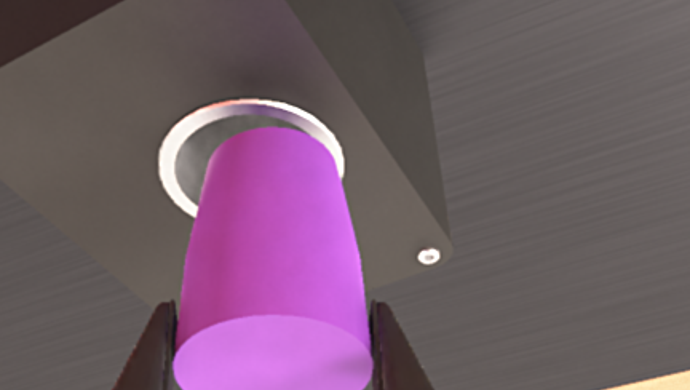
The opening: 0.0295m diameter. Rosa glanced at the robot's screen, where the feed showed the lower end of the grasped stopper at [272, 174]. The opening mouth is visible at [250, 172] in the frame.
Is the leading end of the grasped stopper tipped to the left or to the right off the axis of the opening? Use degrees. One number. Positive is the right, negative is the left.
0
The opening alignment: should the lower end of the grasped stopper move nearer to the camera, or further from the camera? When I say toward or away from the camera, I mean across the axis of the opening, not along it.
further
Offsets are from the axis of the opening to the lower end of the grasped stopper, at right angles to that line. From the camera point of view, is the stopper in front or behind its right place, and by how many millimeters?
In front, 8.7 mm
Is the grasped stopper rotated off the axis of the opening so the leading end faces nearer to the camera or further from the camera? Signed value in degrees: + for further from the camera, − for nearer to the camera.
-1
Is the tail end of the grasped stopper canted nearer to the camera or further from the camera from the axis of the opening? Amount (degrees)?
further, 1 degree
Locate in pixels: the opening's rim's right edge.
[327, 173]
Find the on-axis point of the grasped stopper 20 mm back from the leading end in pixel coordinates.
[272, 263]
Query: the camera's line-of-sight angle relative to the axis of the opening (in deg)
46 degrees
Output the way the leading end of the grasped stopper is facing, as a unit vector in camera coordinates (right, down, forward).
[0.00, -0.80, 0.59]
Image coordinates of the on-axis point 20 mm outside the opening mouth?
[249, 252]
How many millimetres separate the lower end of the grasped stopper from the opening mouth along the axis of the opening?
9.1 mm
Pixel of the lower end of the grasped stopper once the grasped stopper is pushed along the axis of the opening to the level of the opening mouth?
[272, 139]
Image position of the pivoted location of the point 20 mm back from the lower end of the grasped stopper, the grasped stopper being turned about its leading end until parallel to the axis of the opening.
[272, 261]
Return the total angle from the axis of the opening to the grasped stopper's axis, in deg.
1 degree
